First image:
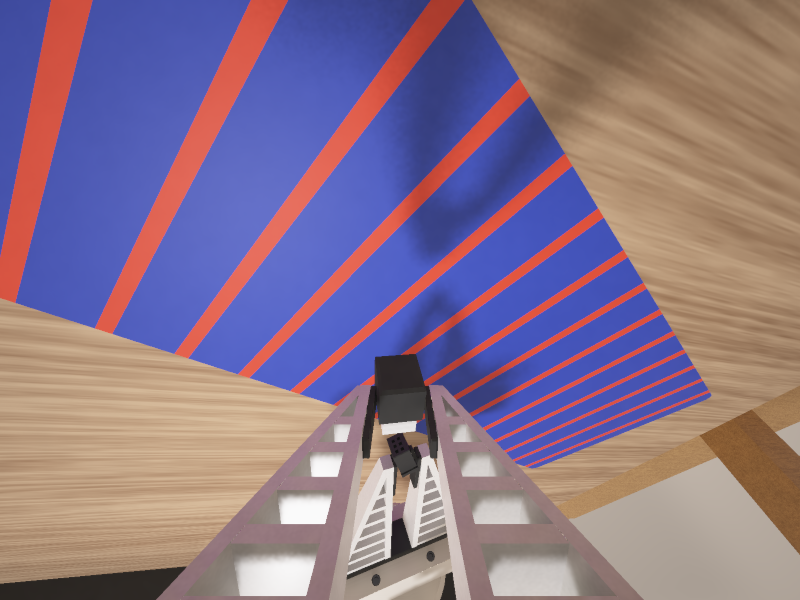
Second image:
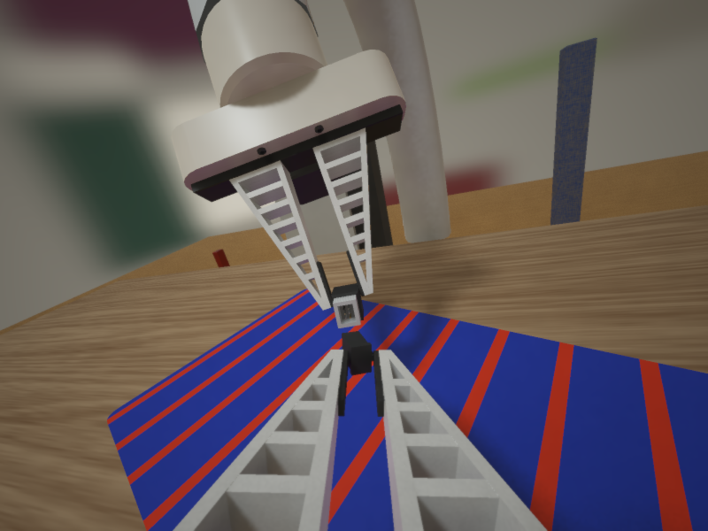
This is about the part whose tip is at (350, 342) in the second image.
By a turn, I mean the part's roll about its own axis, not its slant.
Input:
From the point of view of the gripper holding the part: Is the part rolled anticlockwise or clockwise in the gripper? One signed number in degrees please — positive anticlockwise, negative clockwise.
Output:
1

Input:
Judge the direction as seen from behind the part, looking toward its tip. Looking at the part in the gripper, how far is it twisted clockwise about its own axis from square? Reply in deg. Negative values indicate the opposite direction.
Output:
-1
